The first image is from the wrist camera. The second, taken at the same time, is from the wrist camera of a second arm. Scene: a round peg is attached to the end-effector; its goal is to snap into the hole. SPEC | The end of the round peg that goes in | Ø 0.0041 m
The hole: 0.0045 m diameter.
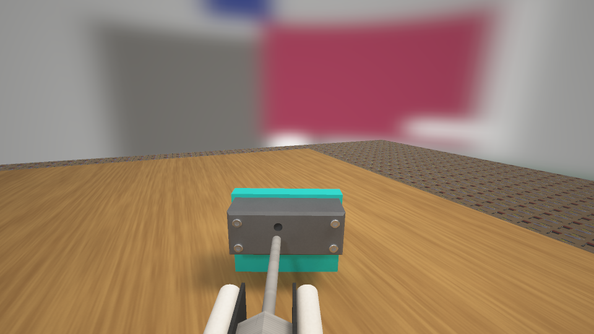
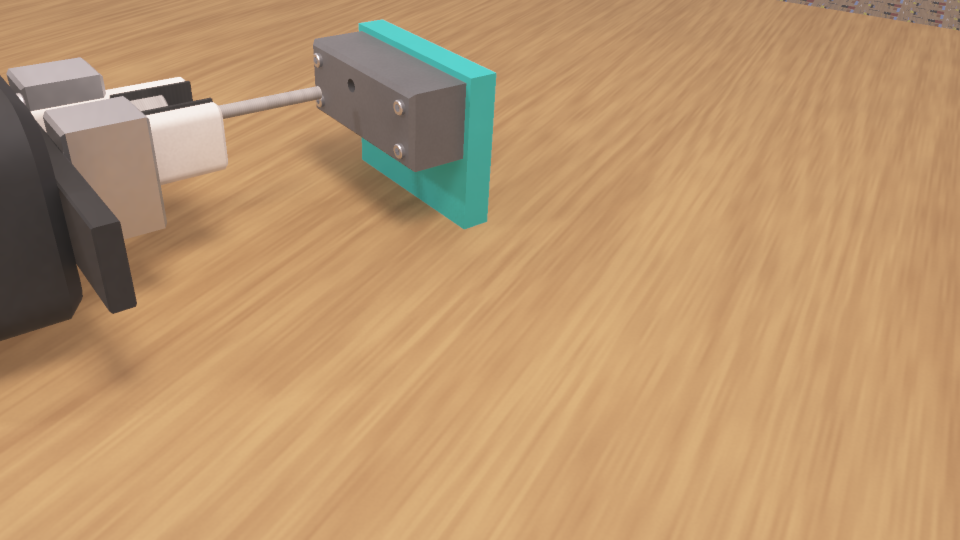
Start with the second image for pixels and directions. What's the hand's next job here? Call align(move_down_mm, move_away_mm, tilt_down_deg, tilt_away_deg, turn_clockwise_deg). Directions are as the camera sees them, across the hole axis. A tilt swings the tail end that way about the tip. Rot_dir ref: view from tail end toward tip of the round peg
align(-0.1, 0.0, 0, 0, 0)
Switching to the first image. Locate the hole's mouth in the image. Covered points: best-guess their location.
(278, 227)
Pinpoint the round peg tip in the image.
(276, 239)
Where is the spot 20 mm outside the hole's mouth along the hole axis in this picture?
(275, 249)
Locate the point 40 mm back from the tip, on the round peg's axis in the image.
(268, 309)
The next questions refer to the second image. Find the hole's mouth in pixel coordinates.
(351, 85)
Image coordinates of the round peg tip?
(318, 92)
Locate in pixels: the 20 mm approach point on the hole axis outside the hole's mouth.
(295, 97)
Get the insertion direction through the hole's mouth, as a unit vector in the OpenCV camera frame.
[0.79, -0.30, 0.54]
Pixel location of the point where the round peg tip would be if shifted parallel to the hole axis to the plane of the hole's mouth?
(351, 85)
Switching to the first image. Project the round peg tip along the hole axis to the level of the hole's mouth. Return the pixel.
(278, 227)
